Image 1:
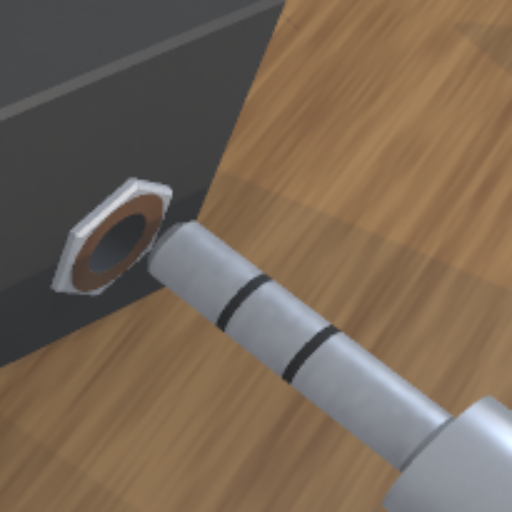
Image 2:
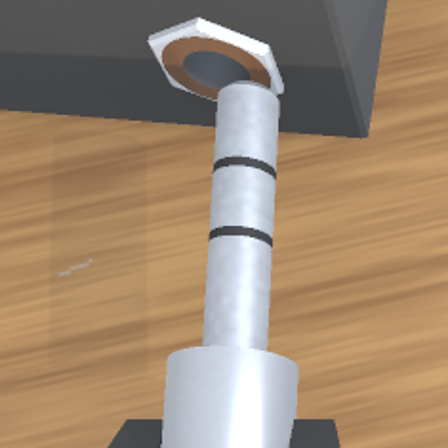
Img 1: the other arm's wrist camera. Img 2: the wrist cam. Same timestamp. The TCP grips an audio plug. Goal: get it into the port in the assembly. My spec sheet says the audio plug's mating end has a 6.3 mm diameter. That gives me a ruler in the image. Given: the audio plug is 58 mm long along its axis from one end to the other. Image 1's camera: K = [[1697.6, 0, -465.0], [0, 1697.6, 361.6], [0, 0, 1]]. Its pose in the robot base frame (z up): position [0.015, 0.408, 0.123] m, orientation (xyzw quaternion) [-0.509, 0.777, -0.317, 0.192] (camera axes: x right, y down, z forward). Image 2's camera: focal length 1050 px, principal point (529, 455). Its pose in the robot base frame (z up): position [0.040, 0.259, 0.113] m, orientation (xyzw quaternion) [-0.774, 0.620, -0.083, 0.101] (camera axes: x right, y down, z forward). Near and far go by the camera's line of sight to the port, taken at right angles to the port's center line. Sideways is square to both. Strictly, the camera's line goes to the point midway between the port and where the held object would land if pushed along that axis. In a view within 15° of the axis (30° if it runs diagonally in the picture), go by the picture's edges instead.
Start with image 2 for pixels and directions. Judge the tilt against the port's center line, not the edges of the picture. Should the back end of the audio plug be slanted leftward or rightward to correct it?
It should be slanted leftward.

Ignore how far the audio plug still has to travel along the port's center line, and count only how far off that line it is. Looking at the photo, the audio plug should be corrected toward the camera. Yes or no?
No

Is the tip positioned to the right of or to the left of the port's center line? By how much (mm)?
right, 4 mm

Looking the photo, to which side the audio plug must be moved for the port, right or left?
Left

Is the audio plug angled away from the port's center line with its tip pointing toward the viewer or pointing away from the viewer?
toward
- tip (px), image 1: (165, 242)
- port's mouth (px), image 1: (117, 243)
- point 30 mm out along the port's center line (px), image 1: (373, 451)
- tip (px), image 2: (249, 91)
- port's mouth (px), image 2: (217, 71)
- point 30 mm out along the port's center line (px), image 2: (168, 332)
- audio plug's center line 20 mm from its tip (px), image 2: (239, 270)
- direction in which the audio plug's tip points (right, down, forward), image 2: [0.00, -0.98, 0.19]
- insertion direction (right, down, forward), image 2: [0.09, -0.96, 0.26]
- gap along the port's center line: 2 mm
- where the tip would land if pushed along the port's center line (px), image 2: (252, 72)
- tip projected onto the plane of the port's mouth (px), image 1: (147, 227)

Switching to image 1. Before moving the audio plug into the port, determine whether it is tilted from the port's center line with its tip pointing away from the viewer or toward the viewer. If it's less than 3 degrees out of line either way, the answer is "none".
toward

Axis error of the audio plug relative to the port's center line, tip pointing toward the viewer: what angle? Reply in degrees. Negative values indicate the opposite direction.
6

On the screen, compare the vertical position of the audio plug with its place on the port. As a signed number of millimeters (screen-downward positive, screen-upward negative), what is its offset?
-3 mm
